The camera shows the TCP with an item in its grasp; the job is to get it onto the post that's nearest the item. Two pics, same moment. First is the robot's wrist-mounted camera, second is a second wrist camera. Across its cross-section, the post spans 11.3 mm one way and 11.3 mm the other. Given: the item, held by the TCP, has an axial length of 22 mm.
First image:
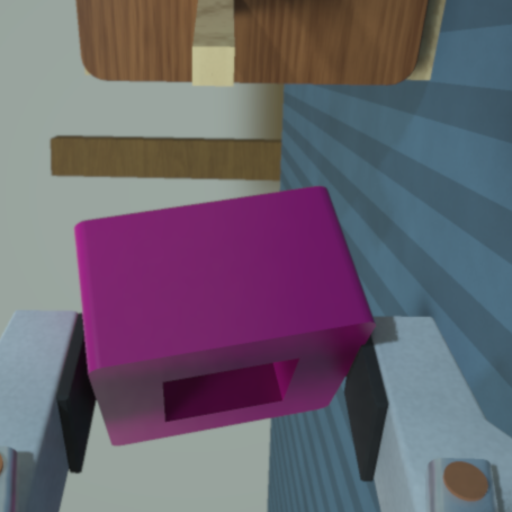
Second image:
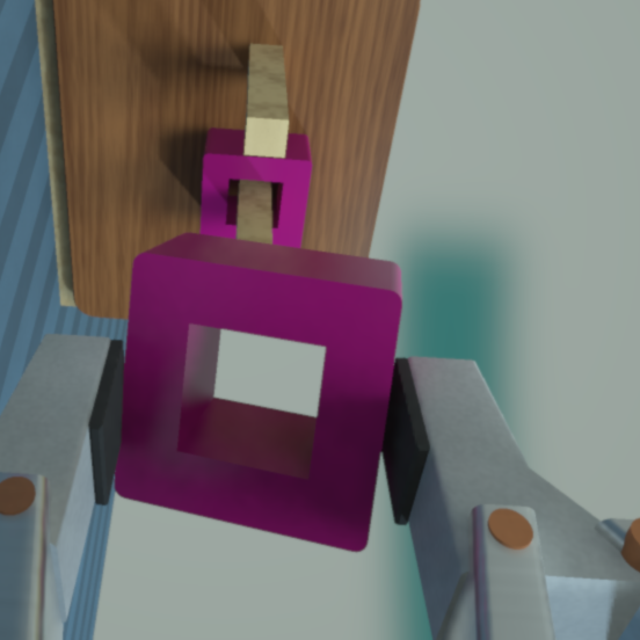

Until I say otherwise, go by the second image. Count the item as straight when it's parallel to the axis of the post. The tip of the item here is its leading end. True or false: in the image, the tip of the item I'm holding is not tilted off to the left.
True

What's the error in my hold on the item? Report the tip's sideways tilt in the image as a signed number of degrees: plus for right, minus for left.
10°

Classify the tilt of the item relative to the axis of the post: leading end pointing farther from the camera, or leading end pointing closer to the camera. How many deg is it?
25° farther

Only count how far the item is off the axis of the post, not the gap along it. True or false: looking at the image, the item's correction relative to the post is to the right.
False

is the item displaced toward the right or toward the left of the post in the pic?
toward the right
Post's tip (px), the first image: (213, 66)
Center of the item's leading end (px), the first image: (200, 263)
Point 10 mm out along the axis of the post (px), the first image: (212, 81)
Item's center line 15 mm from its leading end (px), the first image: (218, 348)
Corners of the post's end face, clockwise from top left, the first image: (192, 46), (234, 47), (233, 86), (192, 85)
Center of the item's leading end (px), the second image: (274, 353)
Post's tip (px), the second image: (266, 137)
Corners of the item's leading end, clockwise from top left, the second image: (179, 230), (402, 262), (371, 480), (159, 435)
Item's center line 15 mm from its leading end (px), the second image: (257, 384)
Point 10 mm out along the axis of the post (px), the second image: (266, 154)
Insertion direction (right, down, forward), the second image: [0.04, -0.53, 0.85]
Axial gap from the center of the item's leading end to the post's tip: 86.6 mm
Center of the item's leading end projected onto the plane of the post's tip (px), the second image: (269, 136)
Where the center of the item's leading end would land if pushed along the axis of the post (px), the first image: (210, 67)

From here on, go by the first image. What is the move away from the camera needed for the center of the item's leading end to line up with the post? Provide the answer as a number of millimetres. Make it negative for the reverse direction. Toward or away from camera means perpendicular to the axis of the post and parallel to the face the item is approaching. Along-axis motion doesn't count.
-0.3
